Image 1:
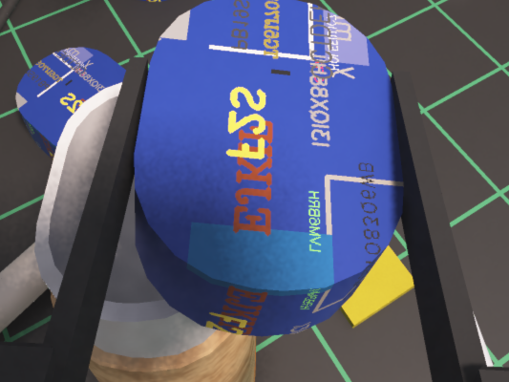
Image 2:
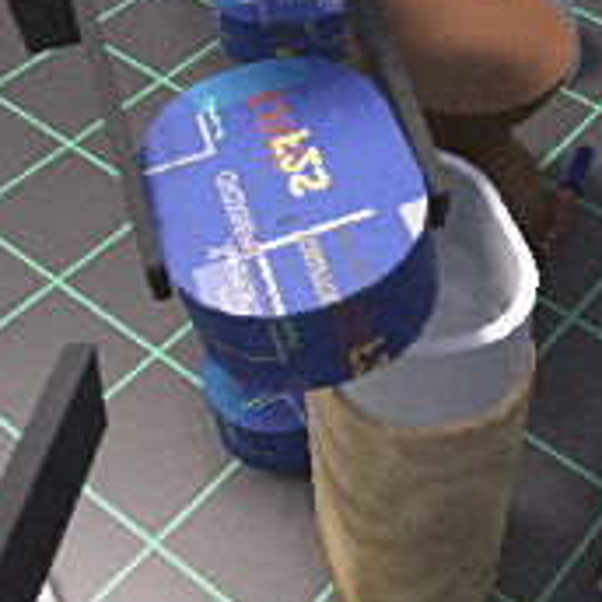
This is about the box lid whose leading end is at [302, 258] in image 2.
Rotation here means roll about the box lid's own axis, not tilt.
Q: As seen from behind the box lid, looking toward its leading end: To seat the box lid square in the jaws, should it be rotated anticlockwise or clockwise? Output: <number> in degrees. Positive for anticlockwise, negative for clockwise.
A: -0.3
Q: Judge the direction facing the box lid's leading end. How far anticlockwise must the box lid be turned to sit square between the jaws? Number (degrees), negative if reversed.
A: 0.3
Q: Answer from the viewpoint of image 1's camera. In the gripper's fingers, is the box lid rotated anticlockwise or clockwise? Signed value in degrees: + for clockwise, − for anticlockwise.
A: -0.3
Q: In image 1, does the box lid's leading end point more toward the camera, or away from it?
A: away
